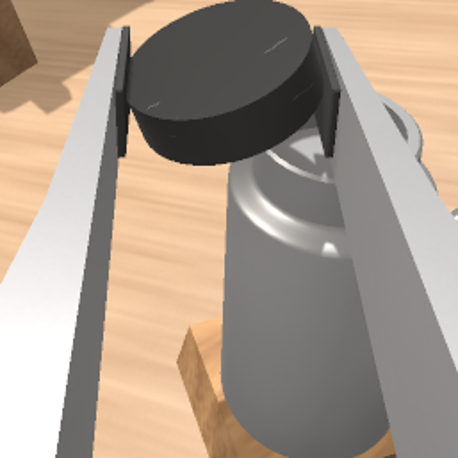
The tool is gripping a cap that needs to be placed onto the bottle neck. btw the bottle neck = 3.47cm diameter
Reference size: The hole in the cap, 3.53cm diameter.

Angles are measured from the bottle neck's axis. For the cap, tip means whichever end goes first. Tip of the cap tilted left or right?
Right

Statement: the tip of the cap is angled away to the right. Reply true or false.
true

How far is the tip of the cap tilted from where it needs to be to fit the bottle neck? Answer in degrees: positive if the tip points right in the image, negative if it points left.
+18.0°

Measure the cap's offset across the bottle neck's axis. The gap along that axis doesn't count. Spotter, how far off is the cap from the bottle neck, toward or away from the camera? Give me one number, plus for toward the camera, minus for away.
+5 mm

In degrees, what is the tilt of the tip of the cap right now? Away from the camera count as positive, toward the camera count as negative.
+4.4°

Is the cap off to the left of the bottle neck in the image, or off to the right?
It's off to the left.

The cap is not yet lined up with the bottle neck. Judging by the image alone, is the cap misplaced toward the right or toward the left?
Toward the left
